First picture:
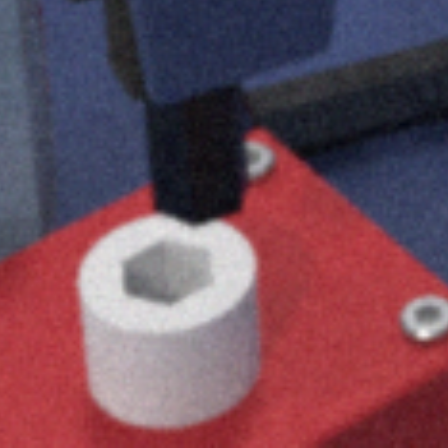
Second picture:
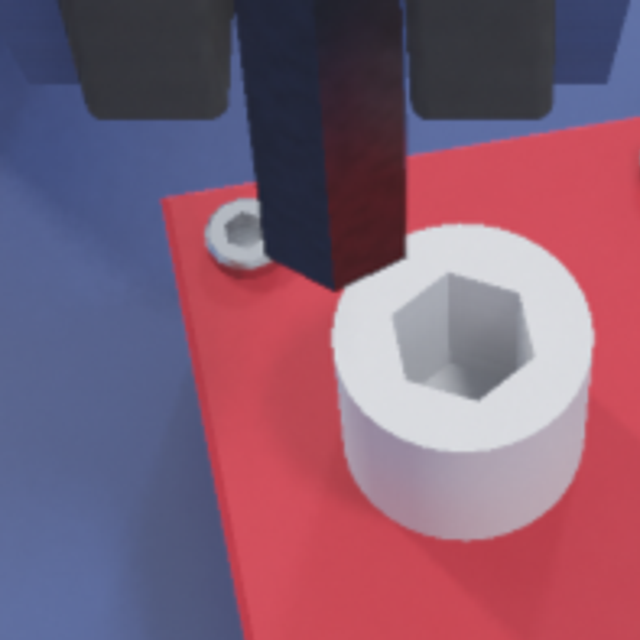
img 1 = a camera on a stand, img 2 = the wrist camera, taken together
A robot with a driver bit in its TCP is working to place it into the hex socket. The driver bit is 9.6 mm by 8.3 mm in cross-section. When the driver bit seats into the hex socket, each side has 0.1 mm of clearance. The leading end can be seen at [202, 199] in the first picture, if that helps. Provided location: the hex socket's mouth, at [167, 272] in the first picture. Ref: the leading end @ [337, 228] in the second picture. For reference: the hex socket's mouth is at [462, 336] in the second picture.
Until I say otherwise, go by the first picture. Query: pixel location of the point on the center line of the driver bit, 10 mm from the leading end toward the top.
[195, 116]
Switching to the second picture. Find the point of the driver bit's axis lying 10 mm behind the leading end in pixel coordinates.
[329, 122]
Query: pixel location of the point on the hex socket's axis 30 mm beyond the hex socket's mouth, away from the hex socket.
[460, 31]
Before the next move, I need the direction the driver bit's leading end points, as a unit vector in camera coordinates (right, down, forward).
[-0.03, 0.33, 0.94]
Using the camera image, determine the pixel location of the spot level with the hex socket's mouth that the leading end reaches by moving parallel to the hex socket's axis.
[349, 355]
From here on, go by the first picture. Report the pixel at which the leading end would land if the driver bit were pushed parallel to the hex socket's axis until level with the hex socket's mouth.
[210, 312]
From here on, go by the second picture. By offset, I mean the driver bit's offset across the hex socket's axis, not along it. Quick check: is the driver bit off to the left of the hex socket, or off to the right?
It's off to the left.
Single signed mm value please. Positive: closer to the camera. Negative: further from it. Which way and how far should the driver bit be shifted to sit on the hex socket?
-1.1
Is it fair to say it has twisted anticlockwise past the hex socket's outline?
No
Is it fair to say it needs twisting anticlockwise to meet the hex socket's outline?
Yes
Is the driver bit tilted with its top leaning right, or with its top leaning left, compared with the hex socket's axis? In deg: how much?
1 deg right
